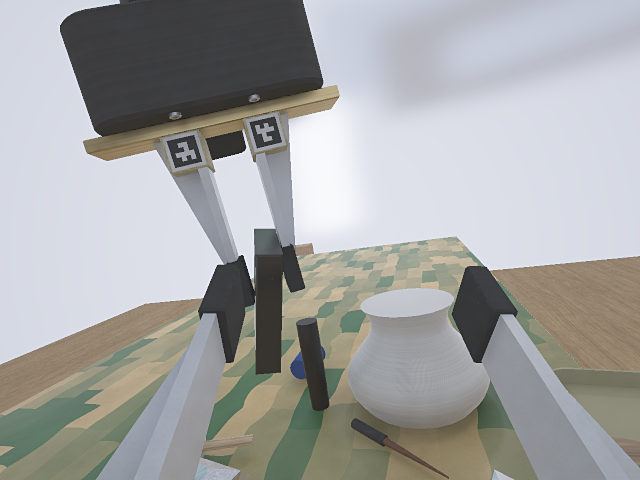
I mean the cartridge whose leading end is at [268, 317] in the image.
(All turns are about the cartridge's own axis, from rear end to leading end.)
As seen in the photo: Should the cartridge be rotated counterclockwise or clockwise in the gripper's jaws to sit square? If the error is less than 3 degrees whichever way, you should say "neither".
Counterclockwise
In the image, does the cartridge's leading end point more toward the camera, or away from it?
Toward
